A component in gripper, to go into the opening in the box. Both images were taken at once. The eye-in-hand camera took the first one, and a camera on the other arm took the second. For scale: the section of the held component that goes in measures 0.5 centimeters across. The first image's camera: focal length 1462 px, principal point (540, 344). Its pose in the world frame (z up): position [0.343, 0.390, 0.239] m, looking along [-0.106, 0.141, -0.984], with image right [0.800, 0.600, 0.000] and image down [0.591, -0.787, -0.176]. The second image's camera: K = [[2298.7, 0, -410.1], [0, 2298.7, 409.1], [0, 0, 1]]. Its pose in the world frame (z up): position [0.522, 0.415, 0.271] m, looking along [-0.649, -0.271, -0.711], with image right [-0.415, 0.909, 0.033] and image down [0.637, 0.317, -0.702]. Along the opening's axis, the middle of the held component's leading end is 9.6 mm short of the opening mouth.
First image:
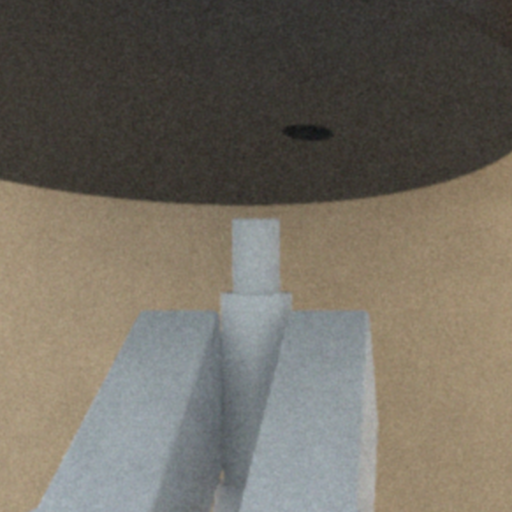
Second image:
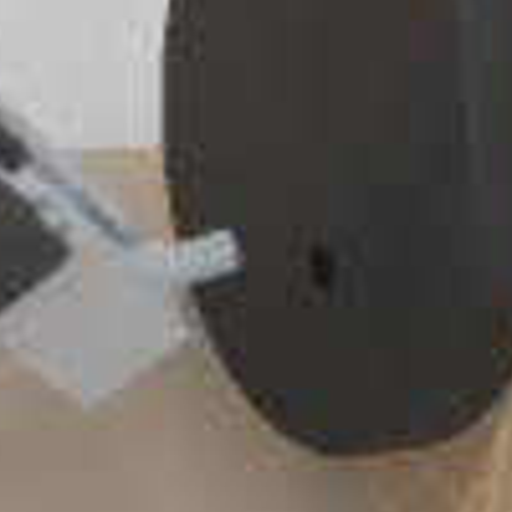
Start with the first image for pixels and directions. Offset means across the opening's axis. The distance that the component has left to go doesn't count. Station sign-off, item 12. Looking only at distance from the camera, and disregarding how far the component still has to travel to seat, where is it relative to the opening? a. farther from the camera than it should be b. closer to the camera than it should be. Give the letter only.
a
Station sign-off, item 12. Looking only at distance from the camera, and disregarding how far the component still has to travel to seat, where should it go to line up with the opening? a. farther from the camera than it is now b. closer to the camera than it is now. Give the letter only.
b
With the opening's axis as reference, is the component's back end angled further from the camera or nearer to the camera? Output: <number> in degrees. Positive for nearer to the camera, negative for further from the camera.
-15
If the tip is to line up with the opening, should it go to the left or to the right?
right
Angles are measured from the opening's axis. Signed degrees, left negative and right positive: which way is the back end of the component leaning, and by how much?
+2°
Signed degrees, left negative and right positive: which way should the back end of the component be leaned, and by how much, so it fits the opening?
-2°
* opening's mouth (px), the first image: (308, 132)
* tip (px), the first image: (255, 219)
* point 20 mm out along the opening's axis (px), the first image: (302, 313)
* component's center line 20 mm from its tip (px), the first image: (257, 403)
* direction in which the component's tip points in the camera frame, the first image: [0.01, -1.00, -0.09]
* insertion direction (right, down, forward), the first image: [0.00, -0.98, 0.18]
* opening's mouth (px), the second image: (322, 267)
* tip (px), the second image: (230, 249)
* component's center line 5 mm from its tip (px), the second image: (191, 261)
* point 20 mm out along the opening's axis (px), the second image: (168, 287)
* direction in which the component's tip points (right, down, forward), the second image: [0.95, -0.31, -0.03]
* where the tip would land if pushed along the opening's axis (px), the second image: (302, 240)
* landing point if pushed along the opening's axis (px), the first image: (259, 133)
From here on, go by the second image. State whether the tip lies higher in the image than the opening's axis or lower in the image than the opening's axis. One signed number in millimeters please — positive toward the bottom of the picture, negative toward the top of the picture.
-4
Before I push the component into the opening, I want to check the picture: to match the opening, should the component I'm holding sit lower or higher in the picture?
lower
